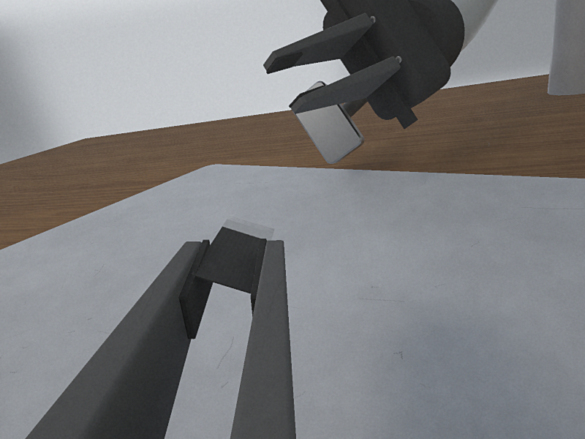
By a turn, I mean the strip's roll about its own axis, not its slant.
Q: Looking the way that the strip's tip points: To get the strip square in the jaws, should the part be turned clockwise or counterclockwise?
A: counterclockwise
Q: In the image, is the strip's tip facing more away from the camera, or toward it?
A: away
